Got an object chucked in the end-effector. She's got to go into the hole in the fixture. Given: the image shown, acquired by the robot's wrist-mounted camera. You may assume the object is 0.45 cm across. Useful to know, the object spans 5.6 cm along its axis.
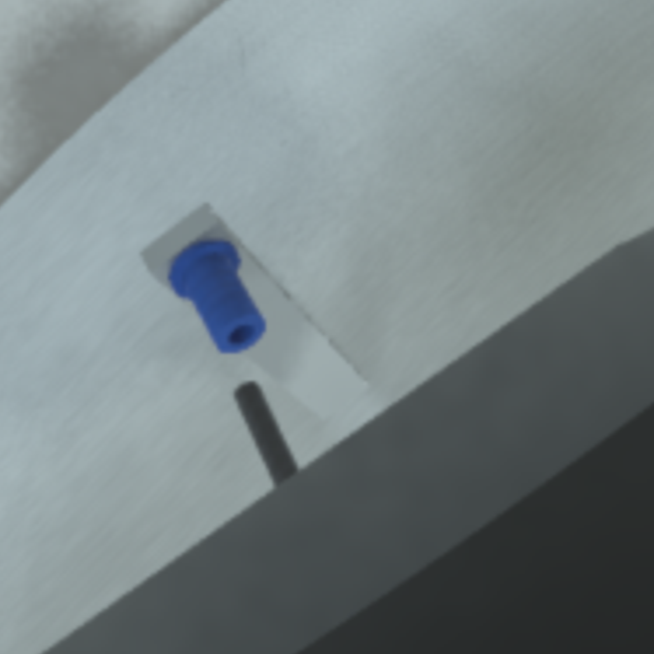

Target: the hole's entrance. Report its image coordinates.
(241, 334)
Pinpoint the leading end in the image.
(245, 388)
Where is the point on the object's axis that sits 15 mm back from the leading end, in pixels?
(283, 469)
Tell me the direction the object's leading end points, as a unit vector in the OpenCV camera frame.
[-0.48, -0.78, 0.41]
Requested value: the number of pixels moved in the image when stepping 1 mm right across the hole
6.1
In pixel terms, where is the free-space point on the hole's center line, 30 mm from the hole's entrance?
(328, 482)
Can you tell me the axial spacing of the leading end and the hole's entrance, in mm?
9.9 mm
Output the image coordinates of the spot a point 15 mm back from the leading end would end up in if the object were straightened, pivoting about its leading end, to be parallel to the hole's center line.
(289, 464)
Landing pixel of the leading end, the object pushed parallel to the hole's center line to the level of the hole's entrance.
(219, 342)
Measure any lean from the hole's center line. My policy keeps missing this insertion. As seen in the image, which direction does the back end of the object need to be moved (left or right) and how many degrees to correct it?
Right, 4 degrees
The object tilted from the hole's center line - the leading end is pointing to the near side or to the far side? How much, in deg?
near side, 1 degree
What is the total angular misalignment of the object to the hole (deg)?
4 degrees
